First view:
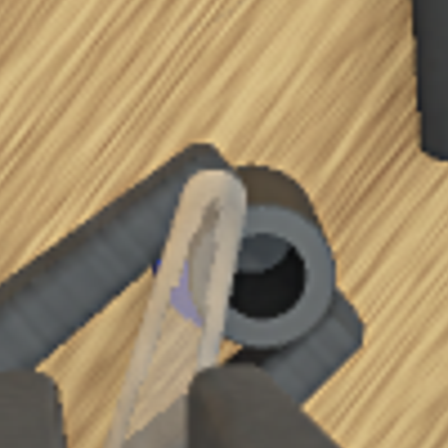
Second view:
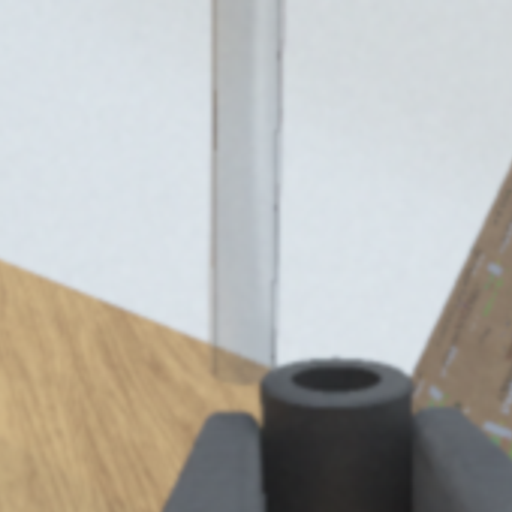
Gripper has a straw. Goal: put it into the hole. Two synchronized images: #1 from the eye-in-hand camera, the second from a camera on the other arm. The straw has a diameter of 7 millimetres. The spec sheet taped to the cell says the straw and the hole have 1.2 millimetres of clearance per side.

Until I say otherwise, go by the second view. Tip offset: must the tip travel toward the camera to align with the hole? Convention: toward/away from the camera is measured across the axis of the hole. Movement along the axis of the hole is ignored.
Yes
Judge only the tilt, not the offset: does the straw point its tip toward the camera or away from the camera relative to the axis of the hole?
Away
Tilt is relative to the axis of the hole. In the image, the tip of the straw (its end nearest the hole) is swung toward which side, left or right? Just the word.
left
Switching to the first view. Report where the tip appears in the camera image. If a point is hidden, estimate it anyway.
(214, 201)
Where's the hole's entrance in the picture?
(262, 276)
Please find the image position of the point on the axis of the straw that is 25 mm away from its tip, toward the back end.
(197, 266)
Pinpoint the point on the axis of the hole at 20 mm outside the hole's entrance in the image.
(270, 312)
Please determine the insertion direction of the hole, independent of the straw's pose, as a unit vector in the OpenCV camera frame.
[0.08, -0.16, 0.98]
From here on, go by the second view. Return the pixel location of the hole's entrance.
(336, 378)
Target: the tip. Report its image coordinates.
(243, 370)
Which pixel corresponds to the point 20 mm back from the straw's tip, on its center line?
(245, 184)
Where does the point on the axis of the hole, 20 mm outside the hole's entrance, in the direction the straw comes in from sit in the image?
(335, 185)
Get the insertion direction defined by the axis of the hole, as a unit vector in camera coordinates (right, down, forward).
[0.01, 0.97, 0.26]
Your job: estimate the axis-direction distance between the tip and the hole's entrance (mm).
0.6
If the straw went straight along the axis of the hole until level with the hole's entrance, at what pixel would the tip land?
(243, 376)
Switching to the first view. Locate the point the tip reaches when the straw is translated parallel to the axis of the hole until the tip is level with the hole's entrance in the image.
(214, 200)
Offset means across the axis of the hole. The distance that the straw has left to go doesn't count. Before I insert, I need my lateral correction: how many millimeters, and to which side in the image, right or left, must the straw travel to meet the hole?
5.2 mm, right
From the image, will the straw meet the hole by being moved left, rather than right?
No
